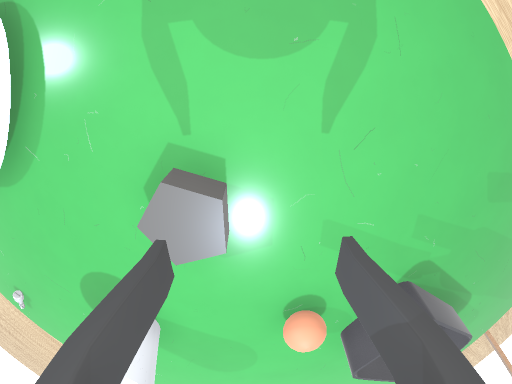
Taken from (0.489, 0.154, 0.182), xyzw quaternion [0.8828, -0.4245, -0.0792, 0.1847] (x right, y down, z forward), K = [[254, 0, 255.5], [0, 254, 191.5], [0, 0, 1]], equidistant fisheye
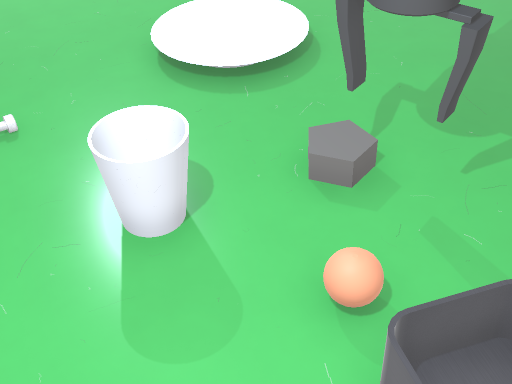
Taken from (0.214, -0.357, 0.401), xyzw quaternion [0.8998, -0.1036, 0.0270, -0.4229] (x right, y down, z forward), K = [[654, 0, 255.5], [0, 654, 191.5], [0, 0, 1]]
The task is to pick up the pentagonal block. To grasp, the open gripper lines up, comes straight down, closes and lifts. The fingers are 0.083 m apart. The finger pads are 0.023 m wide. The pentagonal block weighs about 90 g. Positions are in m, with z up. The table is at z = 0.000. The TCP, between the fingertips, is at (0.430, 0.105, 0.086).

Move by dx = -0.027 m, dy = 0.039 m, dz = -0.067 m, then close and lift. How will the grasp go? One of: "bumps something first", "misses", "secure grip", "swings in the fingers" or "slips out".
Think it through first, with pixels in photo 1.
Open fingertips: (135, 197) and (244, 195)
Their height above the table: 0.020 m
Way in: clear.
The fingers overlap it by 0.012 m from their tips.
Width at the pads: 0.059 m
Once gripped, the pads press on it about 20° from head-on.
Weight: about 90 g
Center of mass: (187, 217), 0.019 m horizontally from the middle of where it's gripped
The pads can hold that.
Answer: secure grip

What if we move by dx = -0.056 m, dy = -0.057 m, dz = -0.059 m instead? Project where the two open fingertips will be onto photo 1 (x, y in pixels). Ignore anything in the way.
(215, 289) and (312, 287)

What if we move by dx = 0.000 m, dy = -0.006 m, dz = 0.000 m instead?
(180, 265) and (345, 261)
